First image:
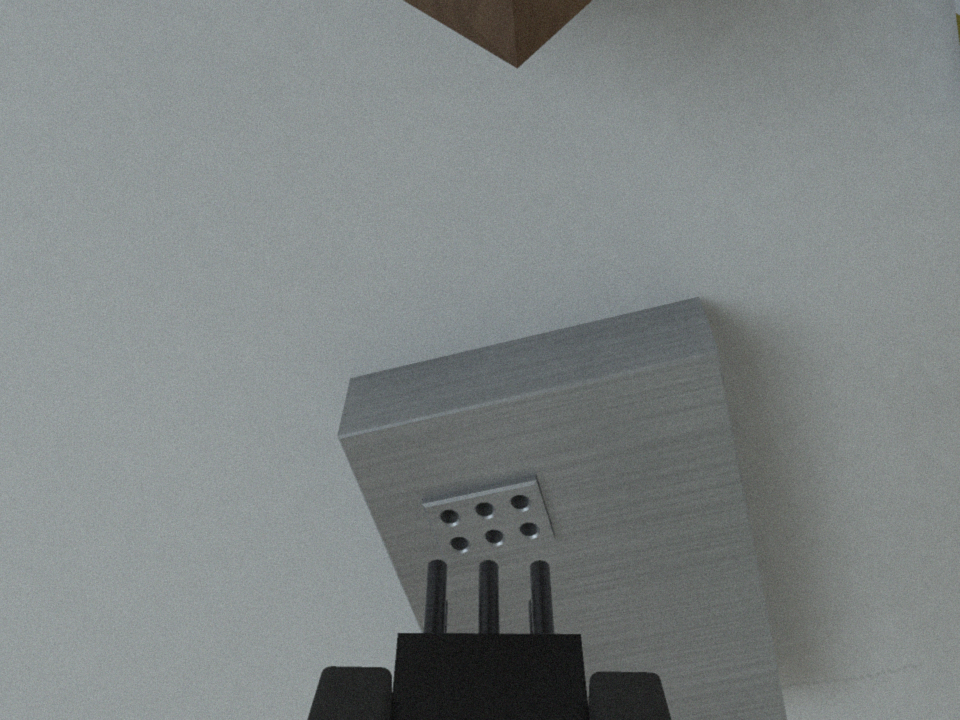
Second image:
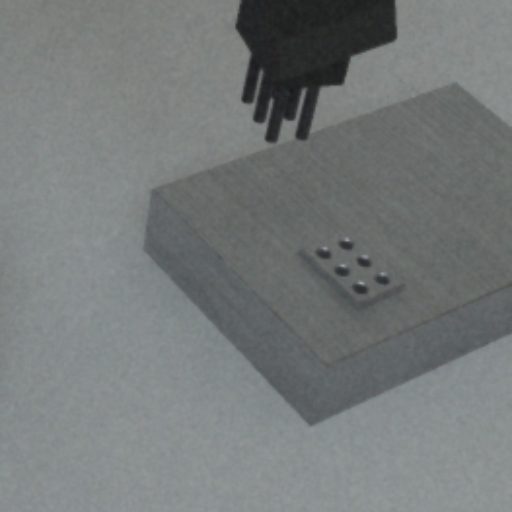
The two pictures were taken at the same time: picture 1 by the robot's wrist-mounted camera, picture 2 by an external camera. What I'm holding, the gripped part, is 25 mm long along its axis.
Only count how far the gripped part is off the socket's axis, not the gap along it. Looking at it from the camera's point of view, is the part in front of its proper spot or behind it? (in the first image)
front
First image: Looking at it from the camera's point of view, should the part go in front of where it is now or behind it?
behind
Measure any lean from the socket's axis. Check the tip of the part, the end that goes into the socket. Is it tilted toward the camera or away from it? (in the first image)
Toward the camera
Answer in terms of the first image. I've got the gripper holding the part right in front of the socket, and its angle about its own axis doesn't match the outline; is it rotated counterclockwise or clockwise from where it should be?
It's rotated 15.9° clockwise from where it should be.
